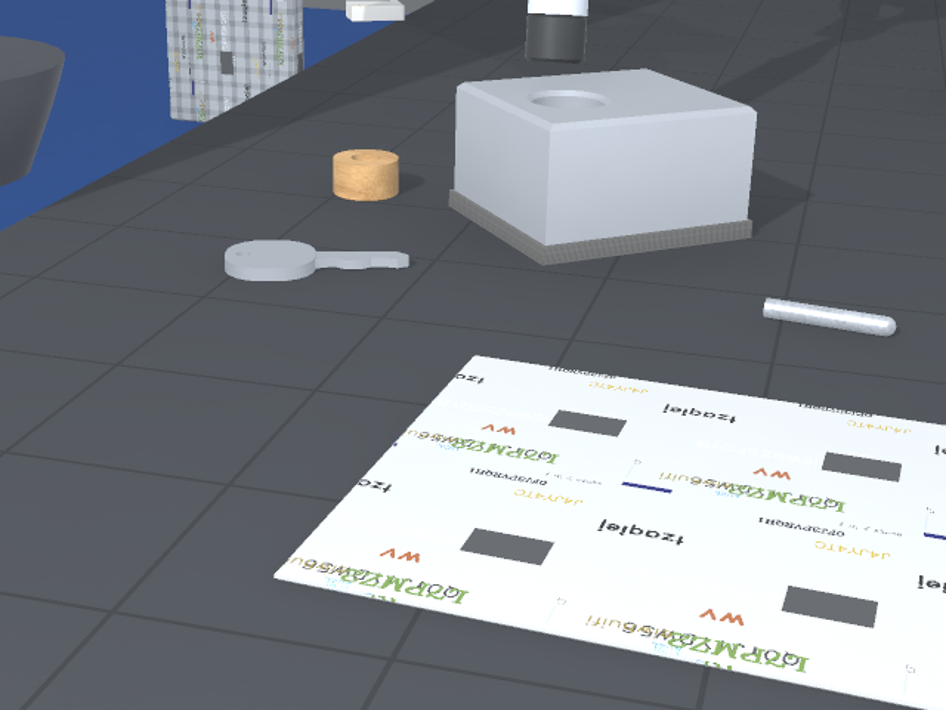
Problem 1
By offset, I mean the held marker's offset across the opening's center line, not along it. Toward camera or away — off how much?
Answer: 39.7 mm away from the camera.

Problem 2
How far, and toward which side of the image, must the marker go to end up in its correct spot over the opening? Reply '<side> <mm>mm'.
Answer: right 4.7mm

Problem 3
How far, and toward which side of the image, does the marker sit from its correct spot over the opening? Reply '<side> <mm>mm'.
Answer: left 4.7mm

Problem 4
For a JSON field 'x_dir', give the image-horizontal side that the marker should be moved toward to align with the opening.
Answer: right

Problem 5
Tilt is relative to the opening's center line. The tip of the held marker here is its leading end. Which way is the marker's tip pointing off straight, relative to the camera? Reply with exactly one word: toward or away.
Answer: toward

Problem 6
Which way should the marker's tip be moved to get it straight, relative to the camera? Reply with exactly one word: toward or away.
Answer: away
